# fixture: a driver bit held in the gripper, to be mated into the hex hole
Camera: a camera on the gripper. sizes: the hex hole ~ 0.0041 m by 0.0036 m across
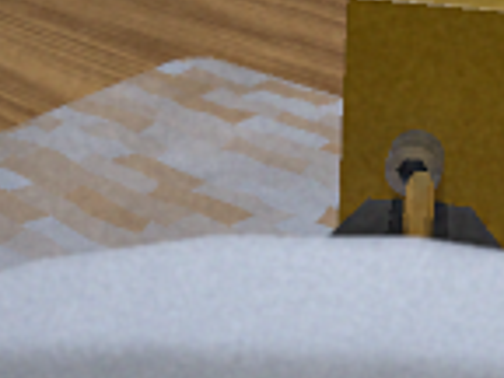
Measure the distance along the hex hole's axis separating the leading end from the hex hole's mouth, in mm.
1.5

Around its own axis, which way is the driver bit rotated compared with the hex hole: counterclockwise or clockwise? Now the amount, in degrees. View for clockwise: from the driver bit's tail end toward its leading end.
Hard to tell from this view: probably between 5.0° clockwise and 30.0° counterclockwise. I'd look again from closer, or from another side.

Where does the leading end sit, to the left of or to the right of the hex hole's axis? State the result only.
right

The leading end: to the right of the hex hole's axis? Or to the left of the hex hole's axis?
right

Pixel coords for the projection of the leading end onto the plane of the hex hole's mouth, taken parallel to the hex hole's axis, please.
x=422, y=176

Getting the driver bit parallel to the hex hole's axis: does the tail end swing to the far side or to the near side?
far side

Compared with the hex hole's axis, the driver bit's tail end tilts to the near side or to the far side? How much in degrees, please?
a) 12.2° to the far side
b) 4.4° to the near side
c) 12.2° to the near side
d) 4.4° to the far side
c

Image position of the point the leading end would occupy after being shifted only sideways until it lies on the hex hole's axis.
x=411, y=177

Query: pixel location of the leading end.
x=420, y=182

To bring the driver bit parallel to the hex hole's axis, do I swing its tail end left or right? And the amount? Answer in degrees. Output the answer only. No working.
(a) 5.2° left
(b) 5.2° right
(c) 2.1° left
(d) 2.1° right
c

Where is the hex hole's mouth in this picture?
x=412, y=172

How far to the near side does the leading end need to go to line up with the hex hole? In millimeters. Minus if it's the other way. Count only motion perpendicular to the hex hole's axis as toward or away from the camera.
0.3

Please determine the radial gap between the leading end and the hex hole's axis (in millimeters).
1.3
